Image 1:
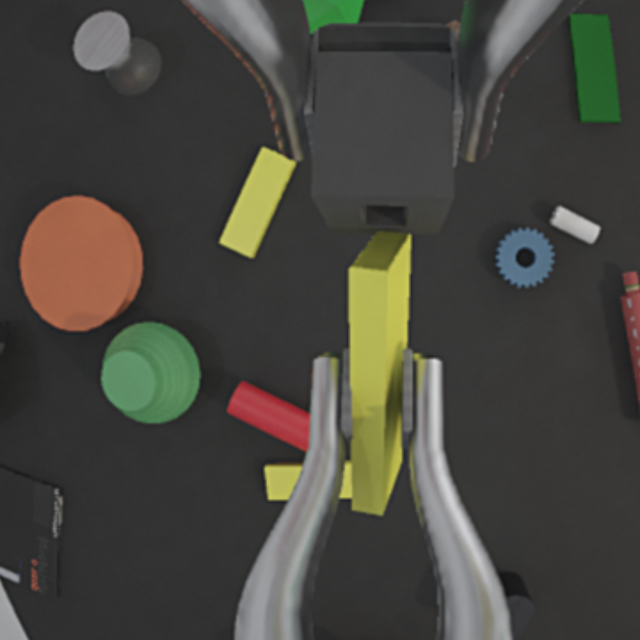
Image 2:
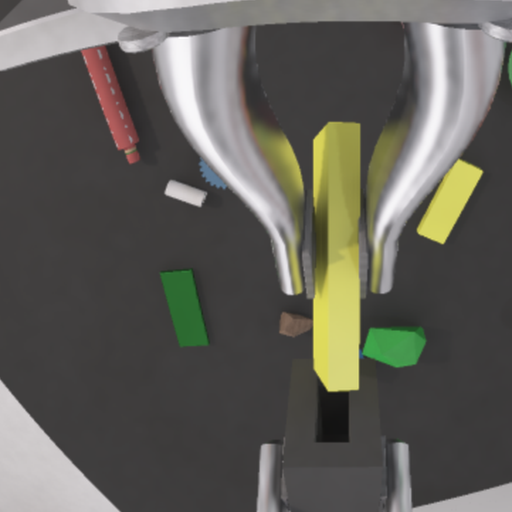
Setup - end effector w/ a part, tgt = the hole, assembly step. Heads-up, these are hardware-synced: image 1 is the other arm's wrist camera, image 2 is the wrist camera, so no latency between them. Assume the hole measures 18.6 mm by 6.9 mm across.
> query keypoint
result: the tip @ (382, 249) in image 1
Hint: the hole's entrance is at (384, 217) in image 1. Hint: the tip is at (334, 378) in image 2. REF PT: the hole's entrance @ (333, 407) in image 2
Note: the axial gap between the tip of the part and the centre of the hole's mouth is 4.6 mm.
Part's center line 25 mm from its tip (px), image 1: (379, 373)
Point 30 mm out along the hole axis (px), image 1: (383, 401)
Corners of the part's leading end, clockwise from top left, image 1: (377, 230), (410, 233), (388, 271), (349, 267)
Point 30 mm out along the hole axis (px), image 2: (328, 296)
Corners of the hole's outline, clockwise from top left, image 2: (318, 377), (348, 377), (349, 441), (316, 441)
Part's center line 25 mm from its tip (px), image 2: (334, 264)
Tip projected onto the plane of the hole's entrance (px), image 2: (335, 393)
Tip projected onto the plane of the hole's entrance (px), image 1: (382, 222)
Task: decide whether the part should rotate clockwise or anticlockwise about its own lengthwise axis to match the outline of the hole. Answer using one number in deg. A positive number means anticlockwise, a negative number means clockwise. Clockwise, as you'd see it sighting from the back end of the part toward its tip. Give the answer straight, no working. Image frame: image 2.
-12
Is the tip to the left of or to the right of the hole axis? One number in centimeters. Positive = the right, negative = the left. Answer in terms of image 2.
0.1
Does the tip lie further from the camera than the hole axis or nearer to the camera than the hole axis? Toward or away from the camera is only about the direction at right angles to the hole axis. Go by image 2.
Further
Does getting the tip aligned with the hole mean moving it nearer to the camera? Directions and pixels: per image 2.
Yes
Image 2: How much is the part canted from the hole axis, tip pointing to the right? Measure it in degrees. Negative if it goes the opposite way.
-2
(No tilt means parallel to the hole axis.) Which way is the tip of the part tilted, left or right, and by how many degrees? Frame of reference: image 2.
Left, 2 degrees
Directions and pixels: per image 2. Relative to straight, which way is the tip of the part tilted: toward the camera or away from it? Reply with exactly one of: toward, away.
toward
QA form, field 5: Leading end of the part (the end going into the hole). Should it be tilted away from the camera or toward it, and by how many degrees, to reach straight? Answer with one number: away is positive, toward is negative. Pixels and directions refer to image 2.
29°
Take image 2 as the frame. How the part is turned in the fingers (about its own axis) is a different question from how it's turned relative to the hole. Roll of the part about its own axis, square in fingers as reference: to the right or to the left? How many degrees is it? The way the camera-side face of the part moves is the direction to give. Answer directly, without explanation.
13° right
